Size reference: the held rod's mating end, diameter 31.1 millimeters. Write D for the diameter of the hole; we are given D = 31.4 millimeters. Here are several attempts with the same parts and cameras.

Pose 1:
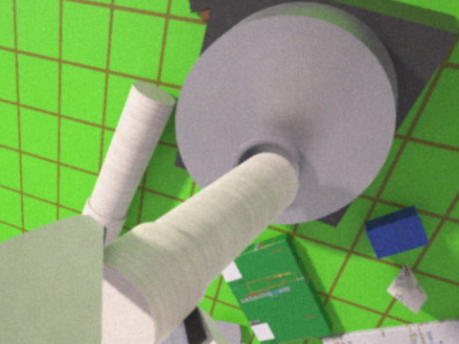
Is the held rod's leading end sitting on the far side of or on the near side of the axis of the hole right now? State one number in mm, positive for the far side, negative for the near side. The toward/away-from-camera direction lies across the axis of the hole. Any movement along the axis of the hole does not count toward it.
-8.0

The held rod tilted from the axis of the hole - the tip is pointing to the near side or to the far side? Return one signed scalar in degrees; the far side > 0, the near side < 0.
5.3

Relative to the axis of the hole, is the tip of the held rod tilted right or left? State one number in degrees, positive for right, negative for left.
11.5

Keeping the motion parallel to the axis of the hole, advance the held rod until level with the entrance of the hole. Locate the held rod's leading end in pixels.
(276, 164)

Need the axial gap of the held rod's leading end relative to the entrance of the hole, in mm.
21.3

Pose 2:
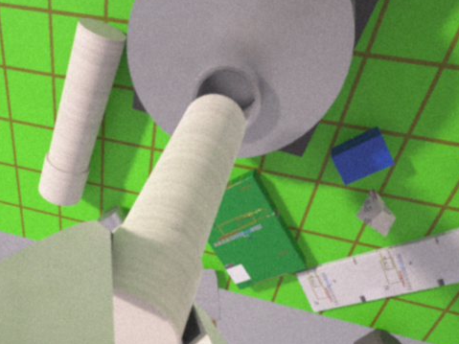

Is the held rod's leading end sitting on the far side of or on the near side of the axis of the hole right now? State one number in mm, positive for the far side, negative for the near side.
0.0

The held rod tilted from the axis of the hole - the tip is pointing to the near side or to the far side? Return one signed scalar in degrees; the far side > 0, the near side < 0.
0.0

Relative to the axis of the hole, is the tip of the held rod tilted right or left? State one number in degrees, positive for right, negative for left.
0.0

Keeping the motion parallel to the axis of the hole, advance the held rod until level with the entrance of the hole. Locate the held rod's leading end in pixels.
(224, 103)

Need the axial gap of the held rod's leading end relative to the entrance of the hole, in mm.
24.5

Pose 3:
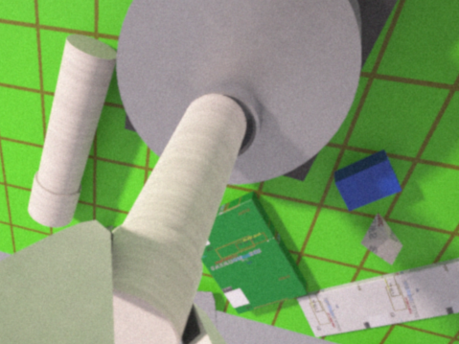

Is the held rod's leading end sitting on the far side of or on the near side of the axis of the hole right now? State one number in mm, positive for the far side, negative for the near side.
-0.9

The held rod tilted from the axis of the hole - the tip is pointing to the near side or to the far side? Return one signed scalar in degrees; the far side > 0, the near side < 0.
0.0

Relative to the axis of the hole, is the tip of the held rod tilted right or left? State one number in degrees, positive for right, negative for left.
0.0

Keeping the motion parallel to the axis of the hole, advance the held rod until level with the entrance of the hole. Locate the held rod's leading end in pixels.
(214, 124)

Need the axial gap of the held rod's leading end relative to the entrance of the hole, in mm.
0.2
